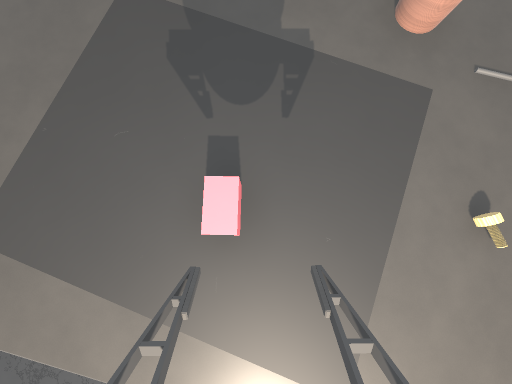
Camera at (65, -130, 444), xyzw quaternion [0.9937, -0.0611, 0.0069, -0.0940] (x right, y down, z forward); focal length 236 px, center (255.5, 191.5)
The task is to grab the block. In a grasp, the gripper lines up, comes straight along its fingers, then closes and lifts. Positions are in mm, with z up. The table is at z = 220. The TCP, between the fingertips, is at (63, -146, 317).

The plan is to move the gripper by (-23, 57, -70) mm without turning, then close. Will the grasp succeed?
Yes.

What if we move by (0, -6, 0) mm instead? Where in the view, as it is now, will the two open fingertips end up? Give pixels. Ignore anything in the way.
(201, 282) and (312, 281)

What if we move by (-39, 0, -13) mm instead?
(137, 275) and (237, 274)

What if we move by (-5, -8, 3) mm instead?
(191, 288) and (305, 287)

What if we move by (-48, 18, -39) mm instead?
(141, 243) and (224, 243)

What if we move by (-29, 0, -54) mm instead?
(177, 264) and (254, 263)

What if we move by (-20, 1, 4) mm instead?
(159, 272) and (272, 271)

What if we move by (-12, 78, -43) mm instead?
(190, 157) and (265, 156)

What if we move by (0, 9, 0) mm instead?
(199, 252) and (308, 251)
